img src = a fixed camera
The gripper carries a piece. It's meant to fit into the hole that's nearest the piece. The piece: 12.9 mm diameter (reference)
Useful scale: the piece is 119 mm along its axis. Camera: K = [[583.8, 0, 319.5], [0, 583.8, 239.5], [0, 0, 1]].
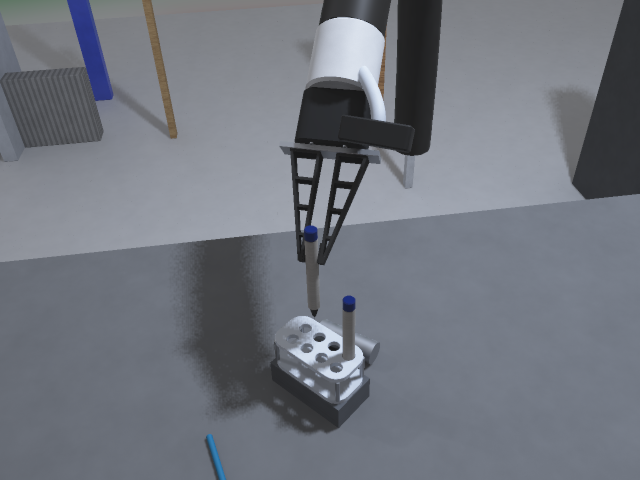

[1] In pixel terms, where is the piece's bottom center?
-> (314, 318)

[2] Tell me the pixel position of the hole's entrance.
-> (319, 336)

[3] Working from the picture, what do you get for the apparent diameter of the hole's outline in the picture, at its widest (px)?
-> 12 px

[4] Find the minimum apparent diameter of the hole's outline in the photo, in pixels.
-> 9 px

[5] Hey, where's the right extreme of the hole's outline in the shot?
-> (325, 336)

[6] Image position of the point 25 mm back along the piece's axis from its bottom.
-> (313, 301)

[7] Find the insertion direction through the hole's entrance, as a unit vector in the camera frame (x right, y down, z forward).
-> [0.03, 0.79, 0.62]

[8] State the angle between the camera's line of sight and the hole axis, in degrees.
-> 42°

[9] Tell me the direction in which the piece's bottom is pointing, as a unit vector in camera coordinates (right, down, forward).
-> [0.03, 0.80, 0.60]

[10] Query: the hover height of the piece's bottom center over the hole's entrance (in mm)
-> 31.0 mm

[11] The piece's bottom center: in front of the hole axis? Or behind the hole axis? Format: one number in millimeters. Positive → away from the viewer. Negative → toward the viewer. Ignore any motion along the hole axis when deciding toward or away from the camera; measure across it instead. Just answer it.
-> -1.8
